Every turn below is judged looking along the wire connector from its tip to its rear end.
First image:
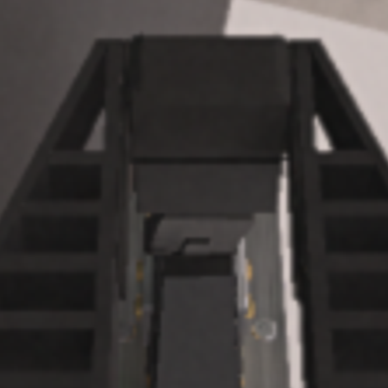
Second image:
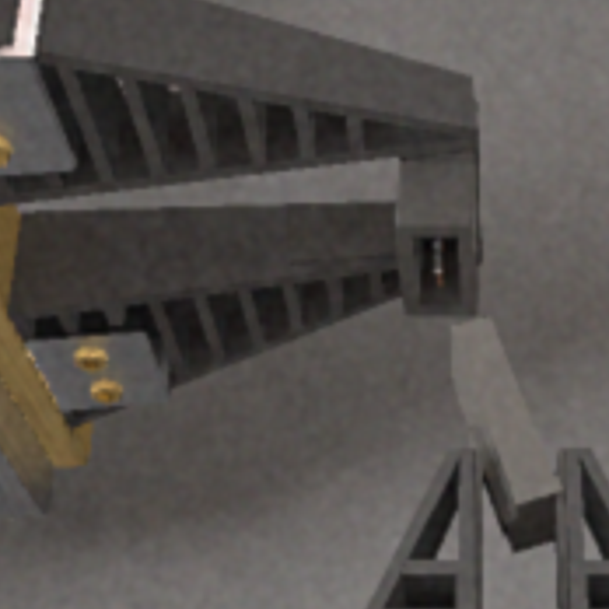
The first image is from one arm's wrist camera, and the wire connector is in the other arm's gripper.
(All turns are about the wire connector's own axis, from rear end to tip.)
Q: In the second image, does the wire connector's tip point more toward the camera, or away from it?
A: Away

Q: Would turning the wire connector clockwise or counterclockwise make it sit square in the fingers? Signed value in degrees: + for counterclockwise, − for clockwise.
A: -1
